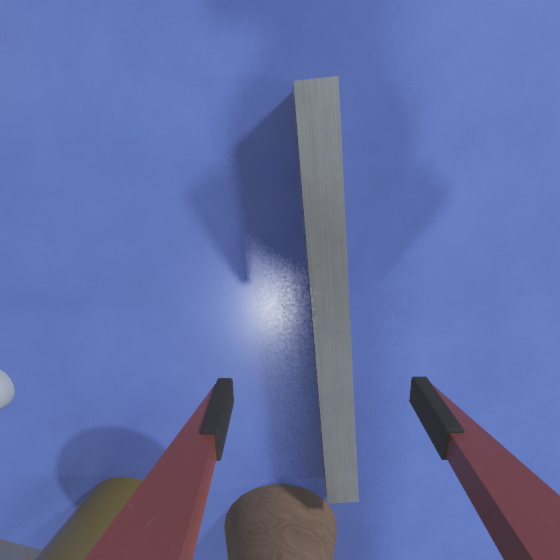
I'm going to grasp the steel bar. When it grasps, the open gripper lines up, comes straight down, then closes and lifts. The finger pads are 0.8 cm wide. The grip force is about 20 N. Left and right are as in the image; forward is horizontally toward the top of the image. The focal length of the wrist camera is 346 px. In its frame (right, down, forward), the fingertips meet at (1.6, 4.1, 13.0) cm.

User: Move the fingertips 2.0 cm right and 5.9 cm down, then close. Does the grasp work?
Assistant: Yes.

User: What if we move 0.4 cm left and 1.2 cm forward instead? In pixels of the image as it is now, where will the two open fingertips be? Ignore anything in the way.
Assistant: (221, 362) and (402, 360)

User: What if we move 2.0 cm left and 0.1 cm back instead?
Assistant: (180, 392) and (355, 391)

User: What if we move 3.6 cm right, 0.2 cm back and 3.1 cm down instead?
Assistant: (321, 356) and (465, 354)

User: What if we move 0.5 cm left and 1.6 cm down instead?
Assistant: (226, 367) and (383, 366)
